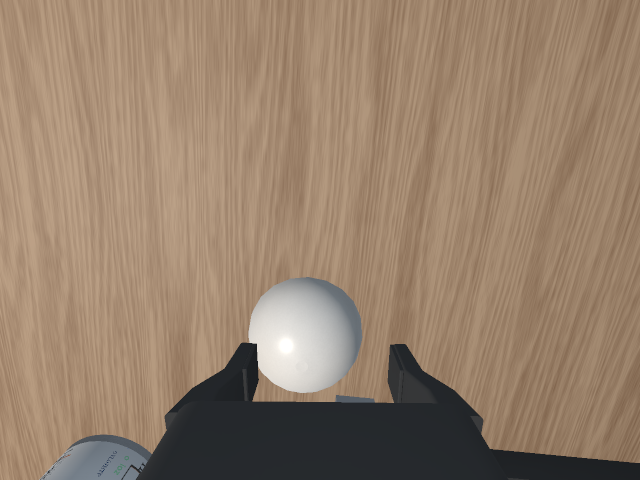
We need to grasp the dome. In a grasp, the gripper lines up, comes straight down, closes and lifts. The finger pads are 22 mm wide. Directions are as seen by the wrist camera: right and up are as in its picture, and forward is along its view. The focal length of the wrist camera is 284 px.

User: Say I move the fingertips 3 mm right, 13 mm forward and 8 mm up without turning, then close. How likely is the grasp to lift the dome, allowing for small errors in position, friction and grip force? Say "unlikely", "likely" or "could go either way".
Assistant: unlikely

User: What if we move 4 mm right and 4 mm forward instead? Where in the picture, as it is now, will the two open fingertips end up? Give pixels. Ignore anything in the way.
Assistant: (266, 358) and (393, 359)
